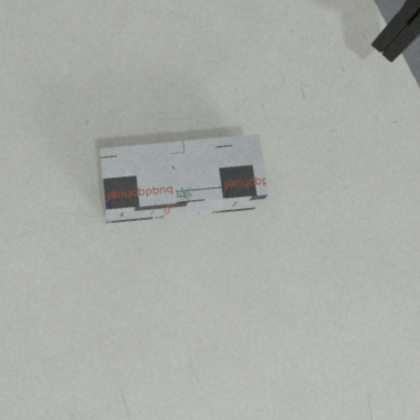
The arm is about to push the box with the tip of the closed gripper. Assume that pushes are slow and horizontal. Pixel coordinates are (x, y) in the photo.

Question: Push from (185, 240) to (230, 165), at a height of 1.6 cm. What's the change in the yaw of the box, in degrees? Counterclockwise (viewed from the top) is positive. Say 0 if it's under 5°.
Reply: 33

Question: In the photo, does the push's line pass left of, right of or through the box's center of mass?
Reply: Right of it
